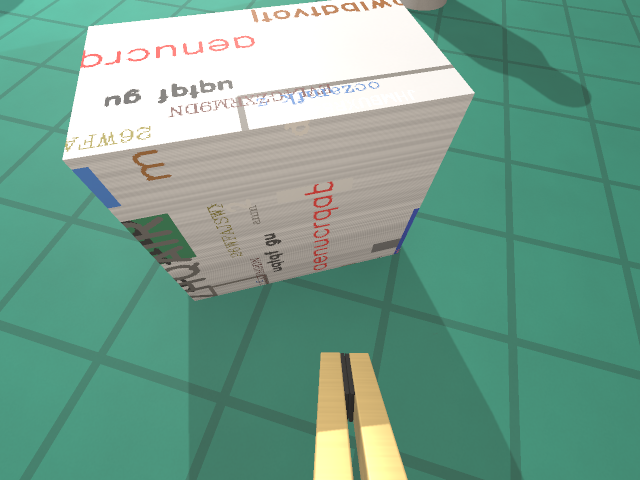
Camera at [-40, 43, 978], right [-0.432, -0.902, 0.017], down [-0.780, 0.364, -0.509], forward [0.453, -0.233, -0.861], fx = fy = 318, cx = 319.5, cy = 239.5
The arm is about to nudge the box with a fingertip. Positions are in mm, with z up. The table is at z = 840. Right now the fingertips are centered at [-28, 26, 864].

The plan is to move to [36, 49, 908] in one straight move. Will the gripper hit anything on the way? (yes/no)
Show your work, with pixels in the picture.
Path of the gripper's tip: [344, 365] to [189, 168]
Height above the table: 24 mm to 68 mm
After 57 mm, a finger hits the box at [213, 215].
Answer: yes
